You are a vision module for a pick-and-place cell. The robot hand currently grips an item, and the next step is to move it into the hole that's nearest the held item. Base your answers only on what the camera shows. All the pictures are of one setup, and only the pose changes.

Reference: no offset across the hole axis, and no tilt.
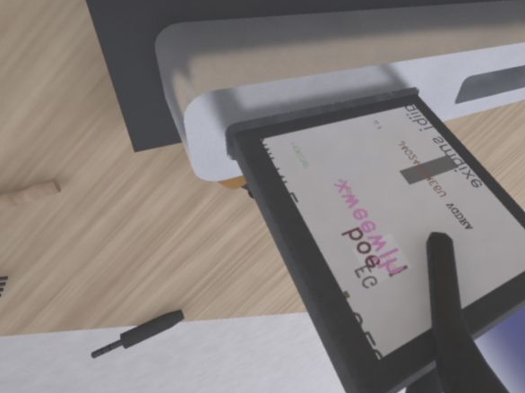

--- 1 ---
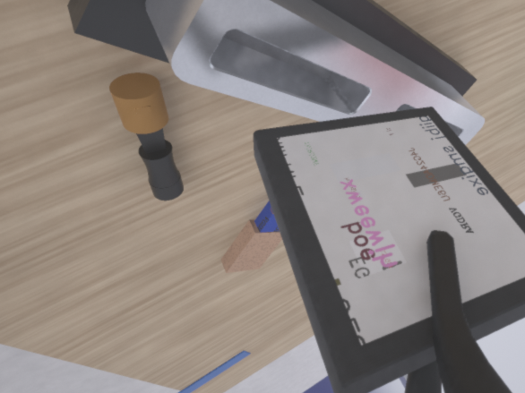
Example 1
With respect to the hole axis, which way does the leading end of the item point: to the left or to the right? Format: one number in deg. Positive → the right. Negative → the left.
+4

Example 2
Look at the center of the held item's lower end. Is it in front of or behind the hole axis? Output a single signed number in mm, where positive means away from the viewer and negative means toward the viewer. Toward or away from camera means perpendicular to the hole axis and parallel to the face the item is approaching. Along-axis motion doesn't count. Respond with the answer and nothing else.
+5

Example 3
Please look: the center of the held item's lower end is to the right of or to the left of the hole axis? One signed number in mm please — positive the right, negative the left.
+3

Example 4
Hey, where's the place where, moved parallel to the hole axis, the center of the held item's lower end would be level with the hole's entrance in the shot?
[317, 83]

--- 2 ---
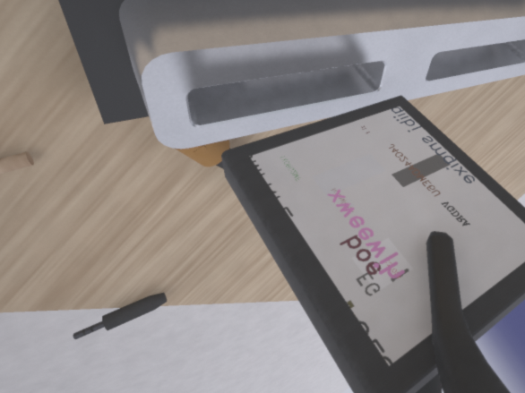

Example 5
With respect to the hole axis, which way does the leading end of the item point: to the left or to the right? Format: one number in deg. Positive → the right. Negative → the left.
-5

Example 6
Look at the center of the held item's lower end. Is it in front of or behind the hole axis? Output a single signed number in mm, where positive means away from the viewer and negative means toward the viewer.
+5

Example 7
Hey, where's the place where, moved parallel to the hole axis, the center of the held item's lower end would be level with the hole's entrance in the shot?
[303, 102]

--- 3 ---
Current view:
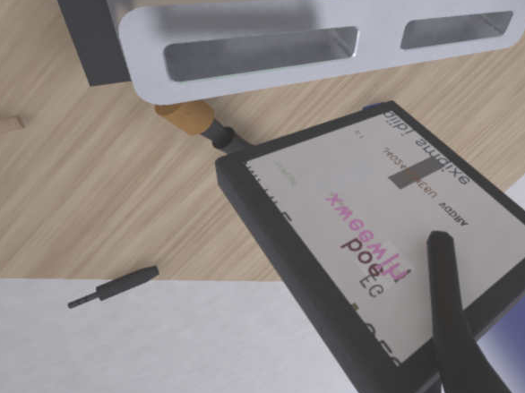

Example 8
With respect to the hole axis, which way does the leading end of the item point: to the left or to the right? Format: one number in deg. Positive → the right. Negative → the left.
-8

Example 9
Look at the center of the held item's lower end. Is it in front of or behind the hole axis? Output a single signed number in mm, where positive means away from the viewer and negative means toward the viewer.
+8

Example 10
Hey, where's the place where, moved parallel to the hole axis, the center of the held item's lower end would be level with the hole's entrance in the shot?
[275, 75]

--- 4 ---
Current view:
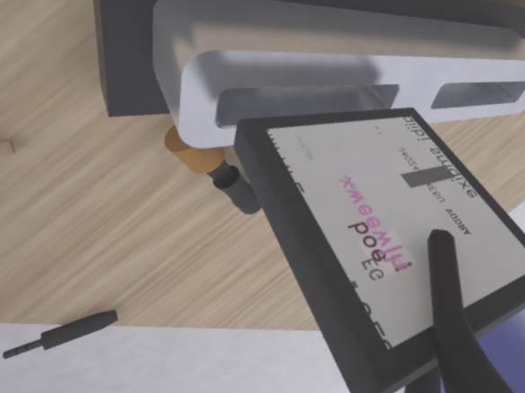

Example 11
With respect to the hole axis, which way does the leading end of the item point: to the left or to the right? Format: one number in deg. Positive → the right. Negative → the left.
0

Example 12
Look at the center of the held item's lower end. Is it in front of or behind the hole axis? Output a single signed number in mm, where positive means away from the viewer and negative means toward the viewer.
0

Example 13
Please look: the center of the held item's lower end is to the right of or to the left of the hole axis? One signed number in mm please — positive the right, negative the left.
0

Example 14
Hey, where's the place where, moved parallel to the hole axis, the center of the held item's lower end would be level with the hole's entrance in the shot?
[320, 104]

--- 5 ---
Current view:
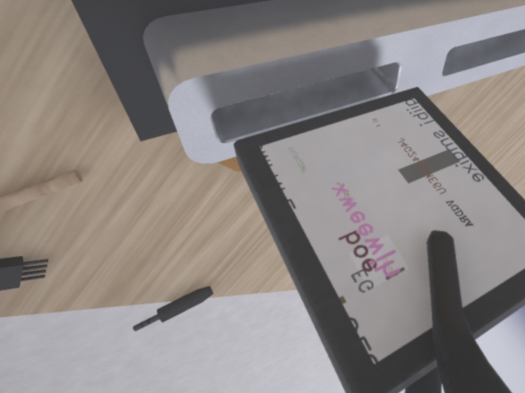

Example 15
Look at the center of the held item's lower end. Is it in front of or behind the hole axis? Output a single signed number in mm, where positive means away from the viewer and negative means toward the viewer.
0

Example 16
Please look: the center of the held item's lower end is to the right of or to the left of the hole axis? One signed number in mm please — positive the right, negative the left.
+1

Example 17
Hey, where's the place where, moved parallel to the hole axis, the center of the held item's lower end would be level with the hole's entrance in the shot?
[319, 99]

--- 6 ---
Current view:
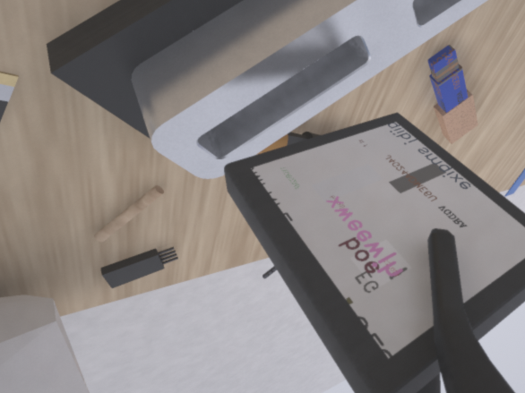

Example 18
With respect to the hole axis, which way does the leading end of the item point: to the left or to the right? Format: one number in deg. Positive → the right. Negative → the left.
-8

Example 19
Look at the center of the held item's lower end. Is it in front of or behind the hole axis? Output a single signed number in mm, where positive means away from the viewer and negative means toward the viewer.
+4

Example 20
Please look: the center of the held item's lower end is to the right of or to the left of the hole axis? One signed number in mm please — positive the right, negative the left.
+1

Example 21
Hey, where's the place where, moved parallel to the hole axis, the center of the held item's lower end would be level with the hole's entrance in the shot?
[294, 105]
